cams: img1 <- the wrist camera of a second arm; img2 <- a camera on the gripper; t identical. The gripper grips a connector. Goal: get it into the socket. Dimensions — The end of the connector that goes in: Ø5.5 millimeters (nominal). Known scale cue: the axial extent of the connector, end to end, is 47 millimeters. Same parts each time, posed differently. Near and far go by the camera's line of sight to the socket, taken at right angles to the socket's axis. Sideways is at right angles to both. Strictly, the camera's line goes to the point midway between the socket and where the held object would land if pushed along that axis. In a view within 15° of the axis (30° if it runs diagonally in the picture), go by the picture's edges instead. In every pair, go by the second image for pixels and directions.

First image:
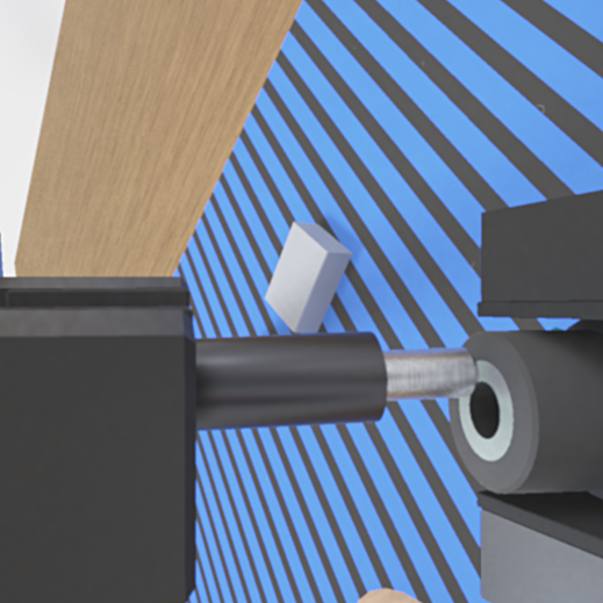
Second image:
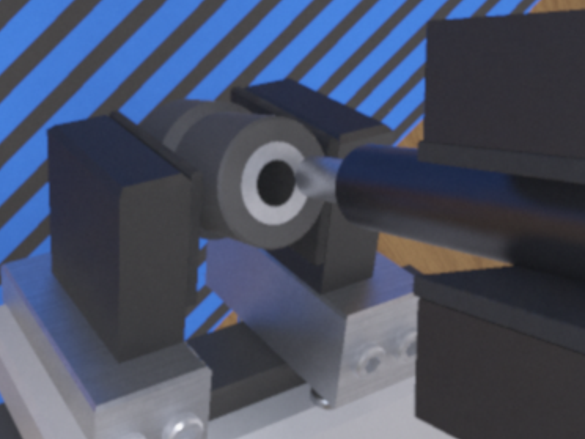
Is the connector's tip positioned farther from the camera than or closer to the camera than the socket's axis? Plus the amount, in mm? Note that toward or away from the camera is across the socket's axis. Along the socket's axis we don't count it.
farther, 3.8 mm

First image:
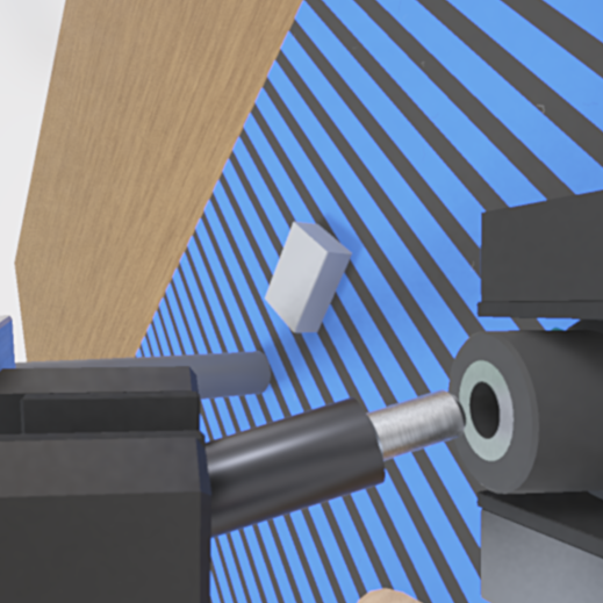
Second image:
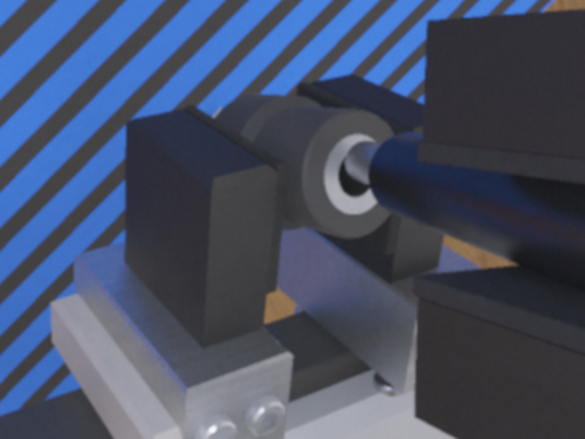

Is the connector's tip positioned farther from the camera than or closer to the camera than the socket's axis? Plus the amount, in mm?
closer, 1.2 mm

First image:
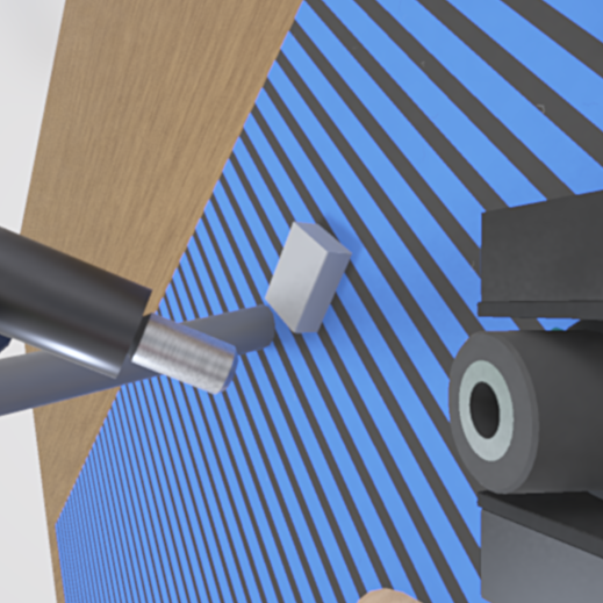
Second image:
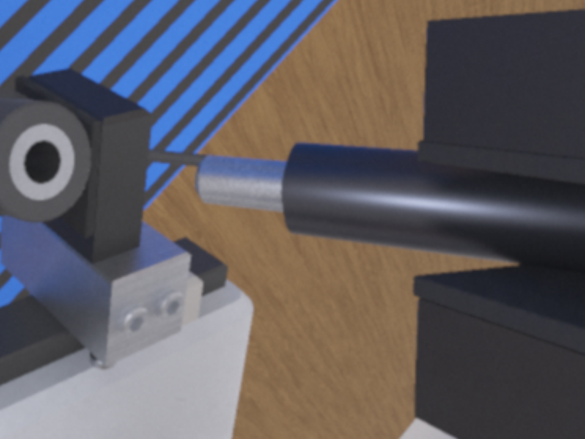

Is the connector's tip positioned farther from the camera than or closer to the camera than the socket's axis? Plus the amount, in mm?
farther, 4.1 mm

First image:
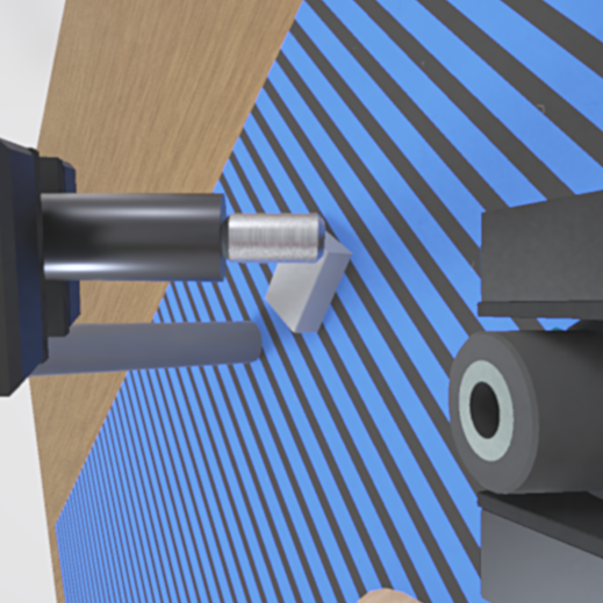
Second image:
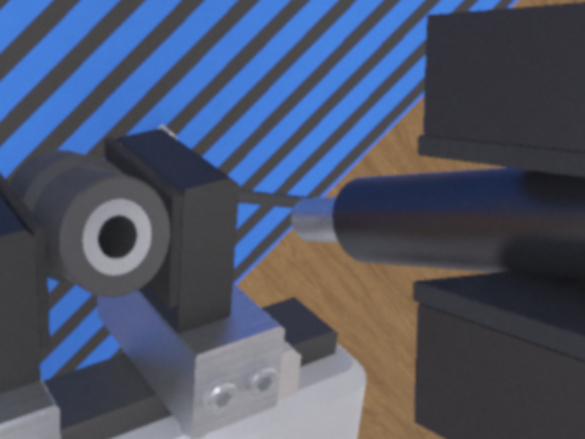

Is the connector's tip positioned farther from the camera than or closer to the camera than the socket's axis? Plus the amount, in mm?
farther, 15.7 mm
